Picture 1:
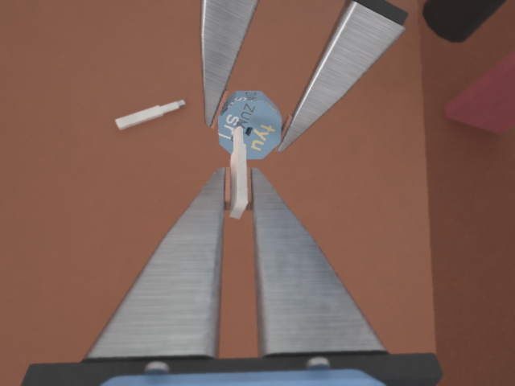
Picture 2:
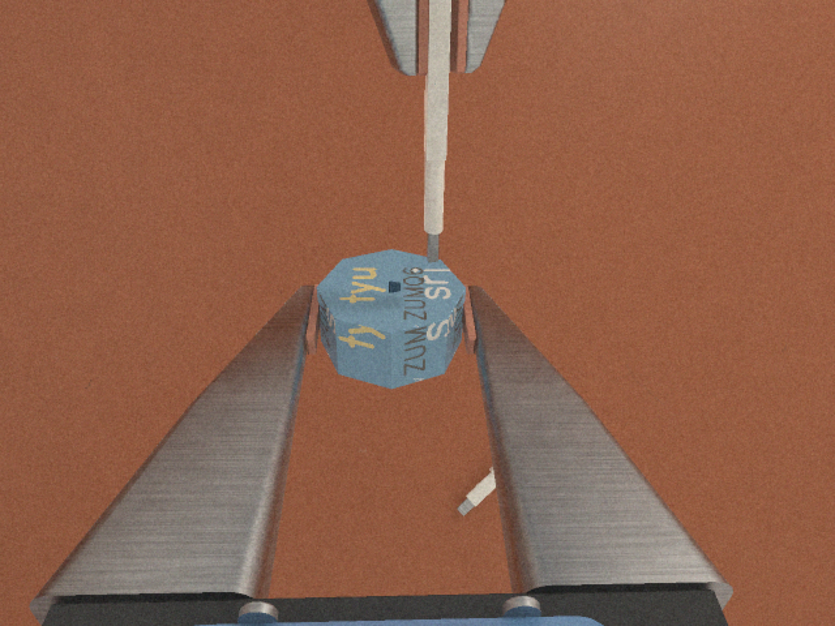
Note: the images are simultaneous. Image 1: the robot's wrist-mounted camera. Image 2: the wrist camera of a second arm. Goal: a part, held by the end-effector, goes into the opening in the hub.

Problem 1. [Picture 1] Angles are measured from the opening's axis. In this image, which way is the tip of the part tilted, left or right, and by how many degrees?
Right, 3 degrees
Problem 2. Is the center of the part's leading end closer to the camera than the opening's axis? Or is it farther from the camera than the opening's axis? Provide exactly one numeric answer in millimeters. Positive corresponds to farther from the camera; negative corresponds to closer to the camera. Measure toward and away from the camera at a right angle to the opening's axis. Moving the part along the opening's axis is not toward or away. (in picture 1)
-8.2
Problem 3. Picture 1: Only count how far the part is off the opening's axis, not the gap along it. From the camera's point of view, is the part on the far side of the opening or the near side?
The near side
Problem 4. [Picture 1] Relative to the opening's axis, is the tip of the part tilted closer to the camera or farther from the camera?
closer
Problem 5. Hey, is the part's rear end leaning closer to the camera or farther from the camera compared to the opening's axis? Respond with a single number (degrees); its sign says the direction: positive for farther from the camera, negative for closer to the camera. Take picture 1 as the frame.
7
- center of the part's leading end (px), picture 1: (238, 125)
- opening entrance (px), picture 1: (248, 131)
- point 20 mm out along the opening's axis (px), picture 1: (251, 147)
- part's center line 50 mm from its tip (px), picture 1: (238, 190)
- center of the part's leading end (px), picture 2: (432, 258)
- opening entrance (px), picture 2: (394, 286)
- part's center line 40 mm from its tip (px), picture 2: (437, 59)
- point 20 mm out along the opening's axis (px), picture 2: (394, 207)
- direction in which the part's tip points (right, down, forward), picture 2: [-0.01, 0.88, 0.48]
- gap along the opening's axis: 10.5 mm
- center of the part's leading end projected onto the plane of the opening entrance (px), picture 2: (430, 298)
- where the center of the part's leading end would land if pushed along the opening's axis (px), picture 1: (237, 117)
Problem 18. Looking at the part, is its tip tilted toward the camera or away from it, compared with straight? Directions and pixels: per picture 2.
toward
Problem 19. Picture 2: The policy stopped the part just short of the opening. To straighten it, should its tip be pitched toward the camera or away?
Its tip should be pitched away from the camera.
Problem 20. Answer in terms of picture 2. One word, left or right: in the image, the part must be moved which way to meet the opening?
left
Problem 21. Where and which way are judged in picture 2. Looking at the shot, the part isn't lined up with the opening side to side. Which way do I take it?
Left
